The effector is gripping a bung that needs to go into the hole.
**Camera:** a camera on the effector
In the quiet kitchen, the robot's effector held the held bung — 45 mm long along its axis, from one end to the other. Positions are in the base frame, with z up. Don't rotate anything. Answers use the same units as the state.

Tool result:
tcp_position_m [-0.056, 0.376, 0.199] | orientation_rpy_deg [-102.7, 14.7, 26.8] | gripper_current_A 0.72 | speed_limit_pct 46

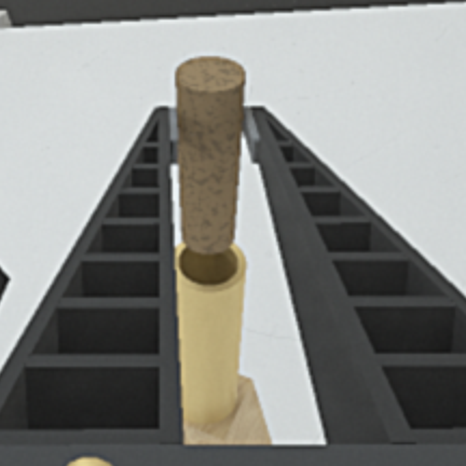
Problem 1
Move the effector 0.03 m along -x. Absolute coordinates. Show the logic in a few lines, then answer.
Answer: Now at [-0.056, 0.376, 0.199]
Move by [-0.030, 0.000, 0.000]
x: -0.056 - 0.030 = -0.086
y: 0.376 + 0.000 = 0.376
z: 0.199 + 0.000 = 0.199
Final answer: [-0.086, 0.376, 0.199]
